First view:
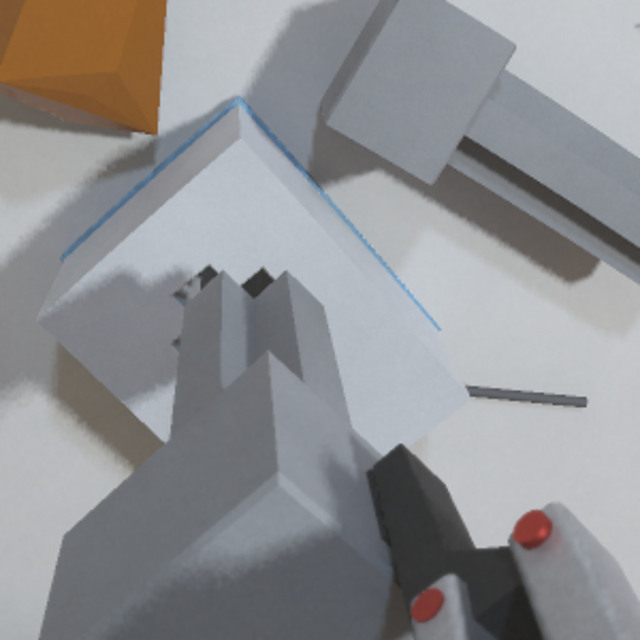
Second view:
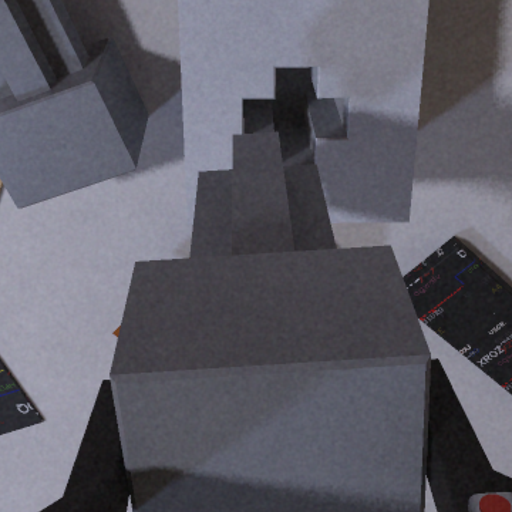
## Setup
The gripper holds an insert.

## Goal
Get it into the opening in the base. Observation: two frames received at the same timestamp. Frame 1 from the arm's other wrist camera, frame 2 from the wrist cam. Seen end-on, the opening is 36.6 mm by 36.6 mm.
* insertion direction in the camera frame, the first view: [-0.03, -0.43, 0.90]
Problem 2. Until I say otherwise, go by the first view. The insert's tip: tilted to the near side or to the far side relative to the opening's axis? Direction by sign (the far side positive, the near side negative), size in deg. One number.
0
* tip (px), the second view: [259, 188]
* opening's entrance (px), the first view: [232, 324]
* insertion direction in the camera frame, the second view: [-0.02, -0.44, 0.90]
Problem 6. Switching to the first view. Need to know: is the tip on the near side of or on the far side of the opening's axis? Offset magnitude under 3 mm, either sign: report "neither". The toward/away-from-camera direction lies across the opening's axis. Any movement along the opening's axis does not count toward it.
near side
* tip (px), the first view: [253, 334]
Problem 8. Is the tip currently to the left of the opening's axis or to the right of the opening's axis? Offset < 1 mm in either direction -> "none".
right
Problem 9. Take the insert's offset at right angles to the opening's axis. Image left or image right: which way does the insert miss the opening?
Image right
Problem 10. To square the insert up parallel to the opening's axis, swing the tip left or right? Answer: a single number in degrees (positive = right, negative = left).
0
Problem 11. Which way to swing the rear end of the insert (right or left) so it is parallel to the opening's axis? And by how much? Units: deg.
0 deg
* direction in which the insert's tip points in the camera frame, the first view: [-0.03, -0.43, 0.90]
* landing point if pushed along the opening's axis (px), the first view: [250, 277]
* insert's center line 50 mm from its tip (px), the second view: [264, 268]
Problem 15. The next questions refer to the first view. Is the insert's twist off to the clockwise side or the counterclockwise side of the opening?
counterclockwise
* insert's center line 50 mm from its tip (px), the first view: [259, 429]
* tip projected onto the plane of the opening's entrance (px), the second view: [256, 139]
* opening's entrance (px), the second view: [295, 119]
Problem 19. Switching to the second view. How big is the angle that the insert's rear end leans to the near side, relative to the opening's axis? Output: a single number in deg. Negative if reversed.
0
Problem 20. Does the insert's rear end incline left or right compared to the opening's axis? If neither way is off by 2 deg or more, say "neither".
neither
